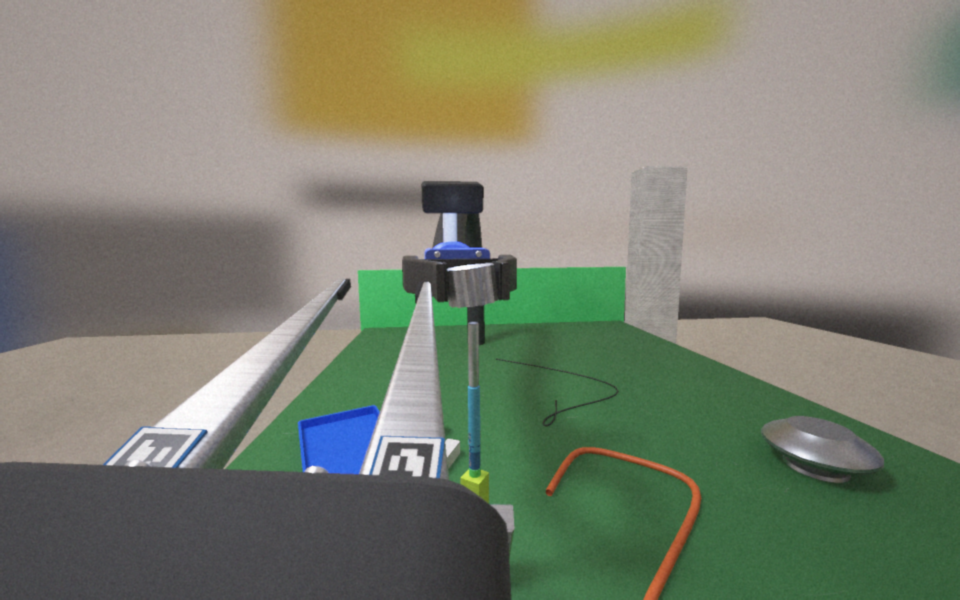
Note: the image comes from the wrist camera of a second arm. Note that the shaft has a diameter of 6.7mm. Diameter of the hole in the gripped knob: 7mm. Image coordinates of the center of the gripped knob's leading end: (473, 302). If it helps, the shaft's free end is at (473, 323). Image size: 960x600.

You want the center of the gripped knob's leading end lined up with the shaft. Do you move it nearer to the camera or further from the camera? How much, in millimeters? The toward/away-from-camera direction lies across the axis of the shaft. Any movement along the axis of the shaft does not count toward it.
Can't tell exactly from this view: probably between 5 mm nearer and 8 mm further. I'd look again from closer, or from another side.
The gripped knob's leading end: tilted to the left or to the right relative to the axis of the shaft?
Right
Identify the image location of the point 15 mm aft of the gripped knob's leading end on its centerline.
(470, 278)
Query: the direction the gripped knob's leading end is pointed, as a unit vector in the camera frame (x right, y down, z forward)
[0.12, 0.98, 0.14]
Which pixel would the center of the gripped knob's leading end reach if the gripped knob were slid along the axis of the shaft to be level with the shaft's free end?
(474, 324)
